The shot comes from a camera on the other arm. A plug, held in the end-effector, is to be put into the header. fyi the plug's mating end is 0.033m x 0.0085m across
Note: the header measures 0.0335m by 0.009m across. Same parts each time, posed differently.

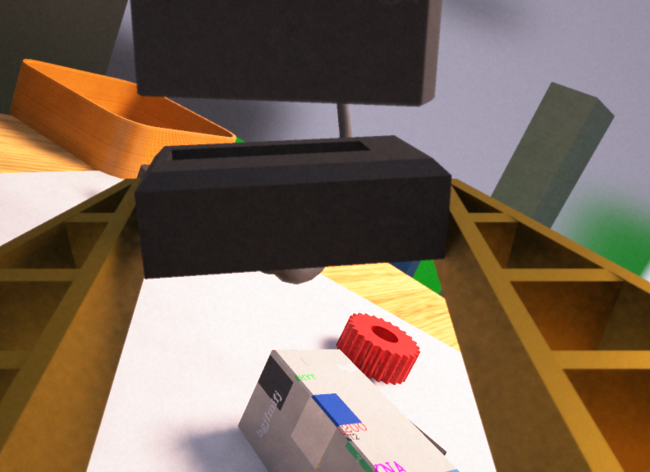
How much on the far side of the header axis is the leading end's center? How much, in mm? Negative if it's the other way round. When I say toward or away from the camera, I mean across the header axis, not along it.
-30.7
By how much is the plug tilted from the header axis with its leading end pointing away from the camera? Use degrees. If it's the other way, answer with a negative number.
-1
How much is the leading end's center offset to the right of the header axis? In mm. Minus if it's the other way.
2.0
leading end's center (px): (281,98)
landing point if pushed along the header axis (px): (284,198)
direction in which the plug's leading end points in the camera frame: [0.00, 0.95, 0.31]

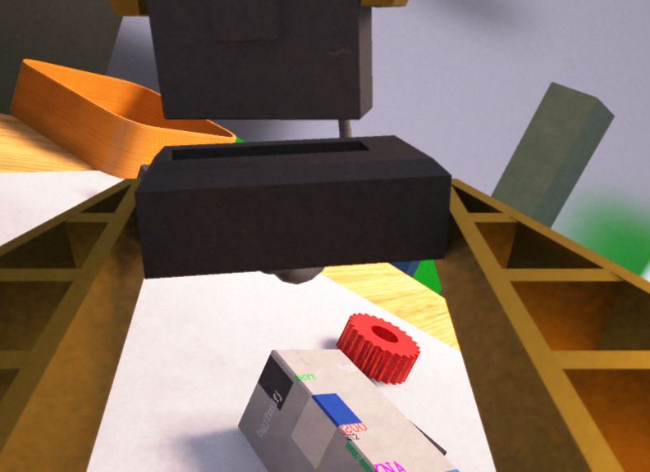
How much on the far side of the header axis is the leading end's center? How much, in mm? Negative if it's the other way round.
-3.1
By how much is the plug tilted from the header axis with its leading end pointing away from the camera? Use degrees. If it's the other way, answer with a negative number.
3
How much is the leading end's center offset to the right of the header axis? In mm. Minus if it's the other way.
-0.1
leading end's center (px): (266,114)
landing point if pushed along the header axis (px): (268,153)
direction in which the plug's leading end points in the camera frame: [0.07, 0.92, 0.38]

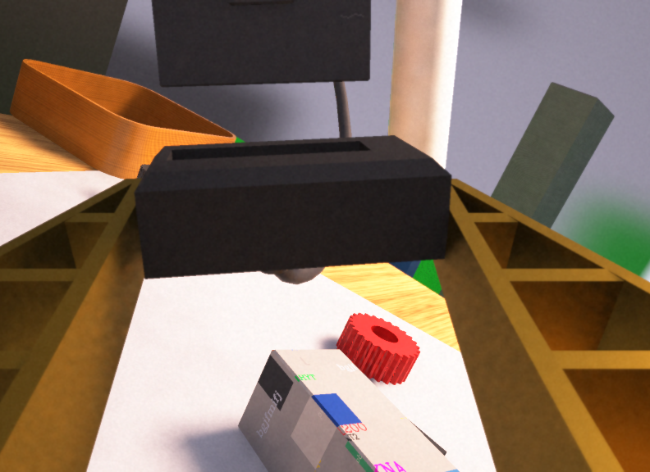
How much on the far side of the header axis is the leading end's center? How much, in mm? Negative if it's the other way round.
0.0
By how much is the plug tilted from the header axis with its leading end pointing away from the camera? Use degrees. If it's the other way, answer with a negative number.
-1
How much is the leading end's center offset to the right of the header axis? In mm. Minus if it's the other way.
0.0
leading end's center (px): (265,82)
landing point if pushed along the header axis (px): (268,150)
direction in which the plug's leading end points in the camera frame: [0.03, 0.95, 0.32]

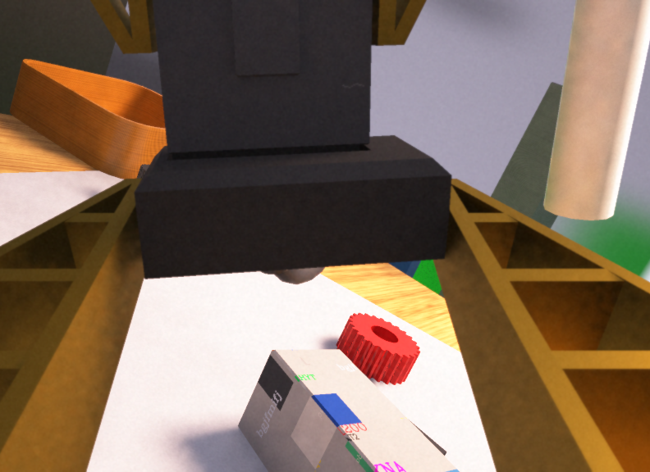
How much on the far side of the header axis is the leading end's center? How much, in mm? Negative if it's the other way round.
0.0
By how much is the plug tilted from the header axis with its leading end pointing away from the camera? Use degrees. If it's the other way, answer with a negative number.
0
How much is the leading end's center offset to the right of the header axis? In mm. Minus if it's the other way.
0.0
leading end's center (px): (268,145)
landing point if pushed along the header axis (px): (268,150)
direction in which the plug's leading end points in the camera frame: [0.03, 0.94, 0.33]

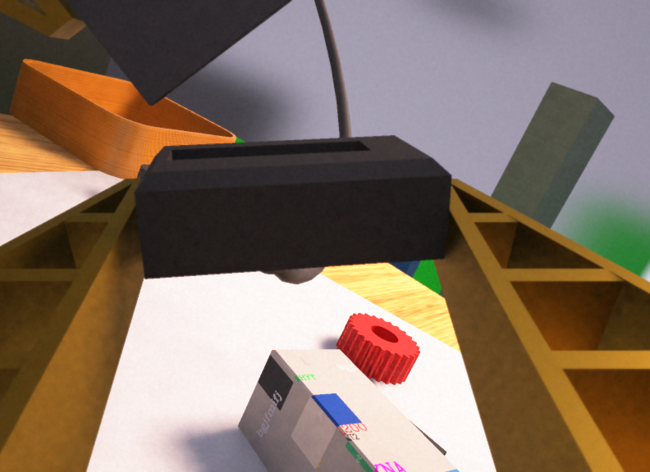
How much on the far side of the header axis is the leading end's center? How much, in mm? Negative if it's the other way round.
-4.0
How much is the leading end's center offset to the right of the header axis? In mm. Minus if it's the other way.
-4.0
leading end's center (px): (238,40)
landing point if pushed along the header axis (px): (245,155)
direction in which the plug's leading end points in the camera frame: [0.58, 0.76, 0.30]

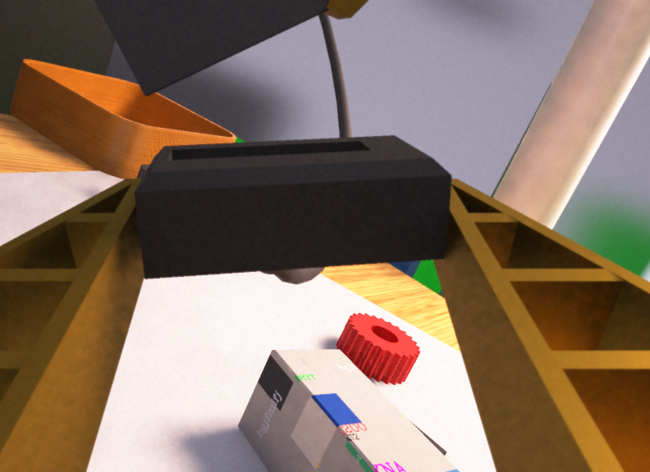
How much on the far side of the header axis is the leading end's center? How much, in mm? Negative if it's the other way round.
3.3
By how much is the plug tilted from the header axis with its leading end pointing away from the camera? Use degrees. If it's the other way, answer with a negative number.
1
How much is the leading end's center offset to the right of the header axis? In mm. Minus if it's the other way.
-4.4
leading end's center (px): (237,52)
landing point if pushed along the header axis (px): (243,147)
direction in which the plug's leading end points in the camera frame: [0.40, 0.85, 0.34]

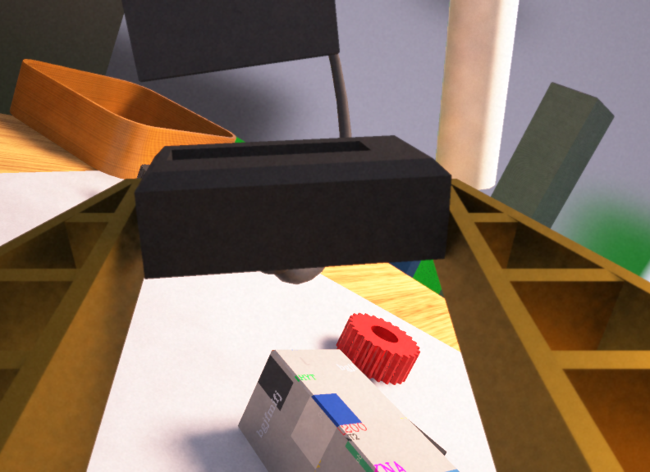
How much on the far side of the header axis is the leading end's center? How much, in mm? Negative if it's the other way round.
4.4
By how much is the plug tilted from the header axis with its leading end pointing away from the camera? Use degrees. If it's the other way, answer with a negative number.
1
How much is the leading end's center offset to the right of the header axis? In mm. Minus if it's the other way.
-4.3
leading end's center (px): (239,66)
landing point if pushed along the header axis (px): (244,146)
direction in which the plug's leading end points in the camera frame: [0.13, 0.93, 0.35]

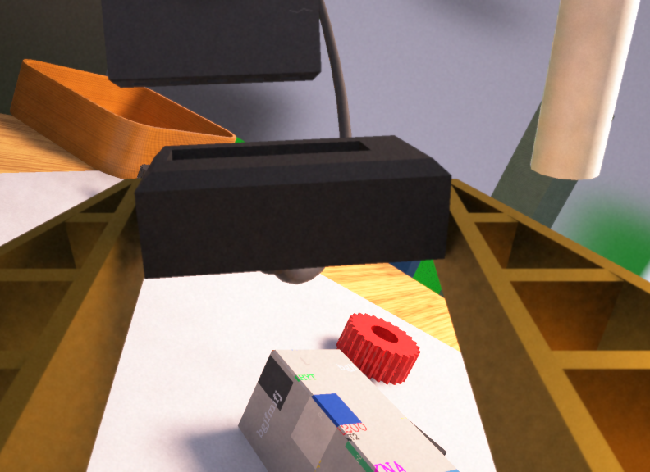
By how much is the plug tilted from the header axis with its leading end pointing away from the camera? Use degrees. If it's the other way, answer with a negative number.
-12
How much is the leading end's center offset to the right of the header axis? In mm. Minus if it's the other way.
-7.9
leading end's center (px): (217,81)
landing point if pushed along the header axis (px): (222,152)
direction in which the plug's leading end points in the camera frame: [0.05, 0.99, 0.14]
